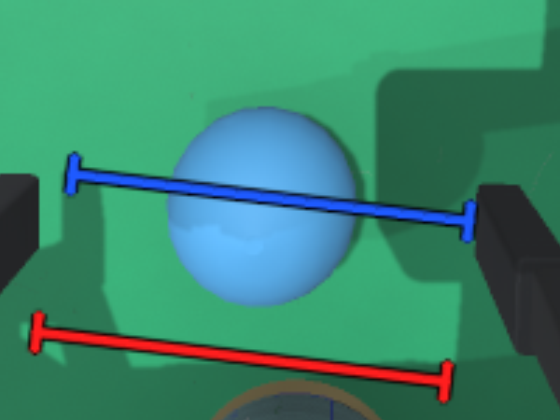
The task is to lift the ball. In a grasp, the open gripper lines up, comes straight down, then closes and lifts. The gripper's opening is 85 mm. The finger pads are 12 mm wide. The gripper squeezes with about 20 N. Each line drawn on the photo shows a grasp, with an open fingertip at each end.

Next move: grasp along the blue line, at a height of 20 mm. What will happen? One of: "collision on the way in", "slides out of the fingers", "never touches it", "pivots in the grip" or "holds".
holds
